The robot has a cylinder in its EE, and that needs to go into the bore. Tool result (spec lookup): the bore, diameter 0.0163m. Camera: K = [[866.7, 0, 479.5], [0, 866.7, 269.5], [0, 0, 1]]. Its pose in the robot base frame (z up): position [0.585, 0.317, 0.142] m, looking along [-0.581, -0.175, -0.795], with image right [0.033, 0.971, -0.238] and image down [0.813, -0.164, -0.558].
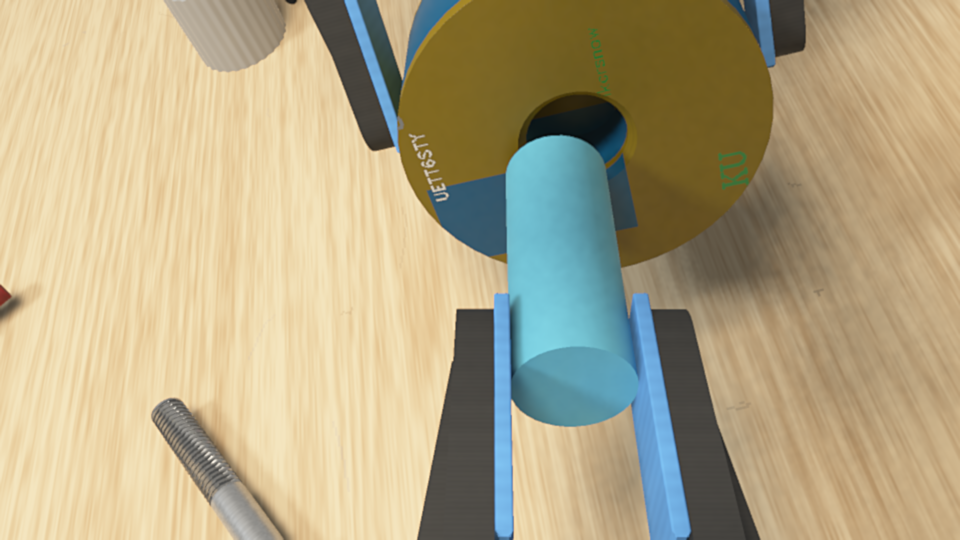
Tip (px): [555, 177]
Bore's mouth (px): [577, 142]
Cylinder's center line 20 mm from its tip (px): [563, 262]
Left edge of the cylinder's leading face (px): [506, 182]
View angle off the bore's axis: 36°
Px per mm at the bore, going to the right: 6.4
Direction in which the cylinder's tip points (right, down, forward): [0.01, -0.69, 0.72]
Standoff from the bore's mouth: 2.5 mm
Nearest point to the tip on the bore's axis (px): [578, 152]
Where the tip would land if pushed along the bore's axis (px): [554, 167]
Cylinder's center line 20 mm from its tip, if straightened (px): [563, 262]
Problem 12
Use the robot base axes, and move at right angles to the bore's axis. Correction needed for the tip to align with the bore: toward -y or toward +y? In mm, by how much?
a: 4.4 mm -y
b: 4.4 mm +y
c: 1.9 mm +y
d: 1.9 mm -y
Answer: b
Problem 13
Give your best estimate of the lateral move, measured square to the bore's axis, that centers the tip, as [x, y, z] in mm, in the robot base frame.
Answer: [-0.8, 4.4, 3.9]
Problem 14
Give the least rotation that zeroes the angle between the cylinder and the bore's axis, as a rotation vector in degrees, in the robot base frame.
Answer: [0, 0, 0]
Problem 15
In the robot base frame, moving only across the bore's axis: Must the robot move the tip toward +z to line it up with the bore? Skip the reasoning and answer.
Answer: Yes
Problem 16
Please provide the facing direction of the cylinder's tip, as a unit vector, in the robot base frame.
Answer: [-0.98, 0.00, -0.19]
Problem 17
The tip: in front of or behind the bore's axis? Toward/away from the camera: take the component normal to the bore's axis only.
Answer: Behind
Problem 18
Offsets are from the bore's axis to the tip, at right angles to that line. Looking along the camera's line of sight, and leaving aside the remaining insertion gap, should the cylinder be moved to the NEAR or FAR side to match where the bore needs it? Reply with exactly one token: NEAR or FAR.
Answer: NEAR
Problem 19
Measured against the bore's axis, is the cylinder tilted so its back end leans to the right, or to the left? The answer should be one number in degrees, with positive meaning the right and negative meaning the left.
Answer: 0
